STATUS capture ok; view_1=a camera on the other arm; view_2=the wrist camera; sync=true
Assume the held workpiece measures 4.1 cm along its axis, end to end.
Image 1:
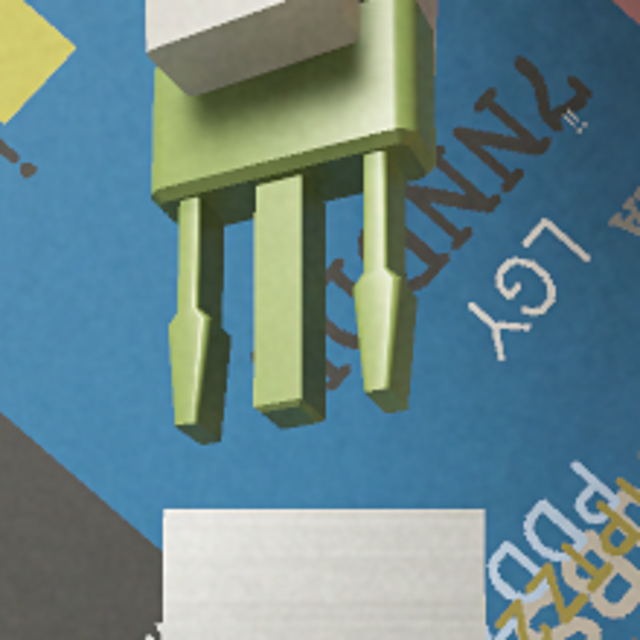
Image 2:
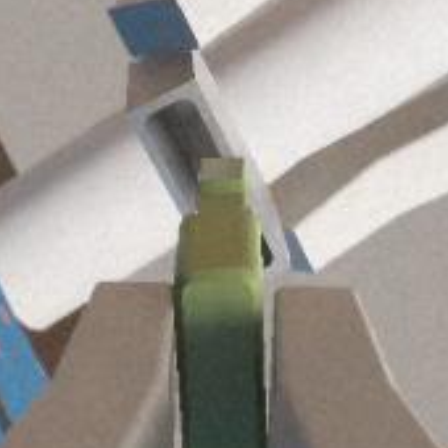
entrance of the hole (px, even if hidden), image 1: x=323, y=523
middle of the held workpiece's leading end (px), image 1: x=289, y=418
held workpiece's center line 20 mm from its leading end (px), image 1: x=290, y=232
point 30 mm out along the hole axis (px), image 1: x=323, y=231
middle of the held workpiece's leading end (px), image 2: x=226, y=241
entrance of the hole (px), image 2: x=211, y=192
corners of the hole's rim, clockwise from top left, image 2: x=141, y=118, x=189, y=94, x=277, y=262, x=230, y=284
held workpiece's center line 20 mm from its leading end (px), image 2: x=224, y=311
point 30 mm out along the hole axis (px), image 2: x=222, y=280
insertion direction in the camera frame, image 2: [-0.01, -0.42, 0.91]
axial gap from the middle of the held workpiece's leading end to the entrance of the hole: 11 mm
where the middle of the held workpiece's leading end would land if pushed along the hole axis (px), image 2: x=221, y=212
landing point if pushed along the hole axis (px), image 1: x=289, y=523
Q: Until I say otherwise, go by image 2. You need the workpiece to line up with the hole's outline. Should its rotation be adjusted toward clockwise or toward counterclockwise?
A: It should be adjusted toward counterclockwise.
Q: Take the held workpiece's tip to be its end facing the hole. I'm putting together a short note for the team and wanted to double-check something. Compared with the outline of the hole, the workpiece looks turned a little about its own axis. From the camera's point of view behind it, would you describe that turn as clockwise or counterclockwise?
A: Clockwise
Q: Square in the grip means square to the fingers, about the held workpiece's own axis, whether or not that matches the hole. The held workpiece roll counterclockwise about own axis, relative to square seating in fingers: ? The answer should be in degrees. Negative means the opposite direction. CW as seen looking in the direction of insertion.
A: 4
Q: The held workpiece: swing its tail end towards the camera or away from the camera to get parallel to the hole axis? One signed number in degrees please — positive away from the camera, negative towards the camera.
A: -1
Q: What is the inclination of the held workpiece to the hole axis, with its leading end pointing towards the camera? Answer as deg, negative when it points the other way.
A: 1
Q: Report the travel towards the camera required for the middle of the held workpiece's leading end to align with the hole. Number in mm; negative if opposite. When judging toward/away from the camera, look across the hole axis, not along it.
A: 3
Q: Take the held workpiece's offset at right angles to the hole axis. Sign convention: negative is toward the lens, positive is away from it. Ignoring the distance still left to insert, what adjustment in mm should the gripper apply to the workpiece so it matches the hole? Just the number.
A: -3
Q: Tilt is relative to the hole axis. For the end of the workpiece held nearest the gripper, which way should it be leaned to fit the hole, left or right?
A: right
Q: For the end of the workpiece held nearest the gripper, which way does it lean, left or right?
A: left
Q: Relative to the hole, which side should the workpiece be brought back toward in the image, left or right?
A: Left
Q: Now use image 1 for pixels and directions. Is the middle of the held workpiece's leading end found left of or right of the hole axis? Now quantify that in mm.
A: 3 mm left
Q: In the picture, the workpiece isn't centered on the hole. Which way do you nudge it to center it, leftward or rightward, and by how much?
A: Rightward, 3 mm
